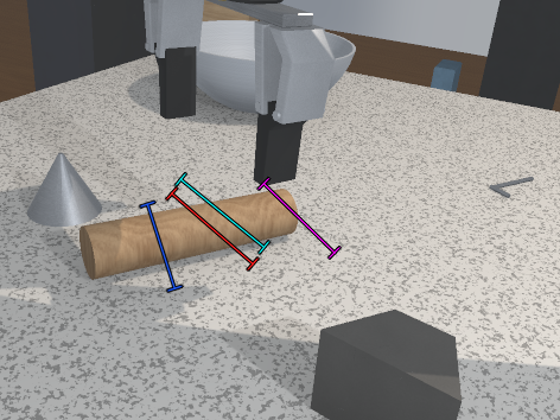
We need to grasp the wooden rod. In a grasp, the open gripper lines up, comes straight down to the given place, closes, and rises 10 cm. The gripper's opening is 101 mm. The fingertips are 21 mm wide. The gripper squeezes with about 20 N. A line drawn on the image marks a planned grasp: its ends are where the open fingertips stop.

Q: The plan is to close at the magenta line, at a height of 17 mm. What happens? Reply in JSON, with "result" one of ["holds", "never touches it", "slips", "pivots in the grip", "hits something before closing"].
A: {"result": "holds"}
